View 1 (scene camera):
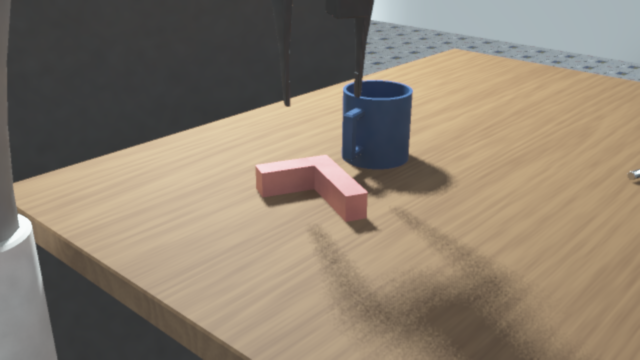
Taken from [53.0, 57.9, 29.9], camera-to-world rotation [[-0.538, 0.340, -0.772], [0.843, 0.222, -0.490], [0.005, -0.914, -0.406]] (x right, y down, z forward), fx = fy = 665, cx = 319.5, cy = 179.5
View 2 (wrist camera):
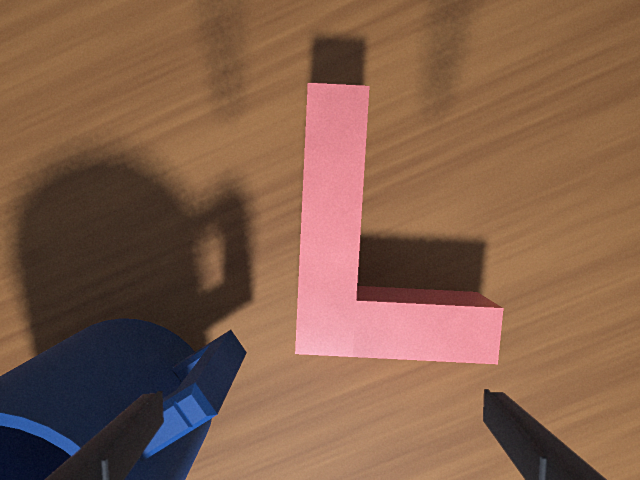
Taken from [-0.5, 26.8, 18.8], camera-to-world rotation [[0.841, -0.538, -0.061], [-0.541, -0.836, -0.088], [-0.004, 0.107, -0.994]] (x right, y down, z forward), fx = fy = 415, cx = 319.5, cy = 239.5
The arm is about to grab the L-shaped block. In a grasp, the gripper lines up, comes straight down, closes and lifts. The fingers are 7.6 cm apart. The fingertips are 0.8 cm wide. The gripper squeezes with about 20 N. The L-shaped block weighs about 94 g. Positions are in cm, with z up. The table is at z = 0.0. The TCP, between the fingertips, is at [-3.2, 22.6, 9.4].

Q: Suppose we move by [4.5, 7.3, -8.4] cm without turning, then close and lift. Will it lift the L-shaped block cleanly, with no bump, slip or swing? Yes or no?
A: Yes

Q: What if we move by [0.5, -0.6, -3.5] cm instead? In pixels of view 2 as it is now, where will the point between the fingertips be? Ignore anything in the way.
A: [346, 357]

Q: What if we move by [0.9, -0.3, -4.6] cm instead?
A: [348, 332]
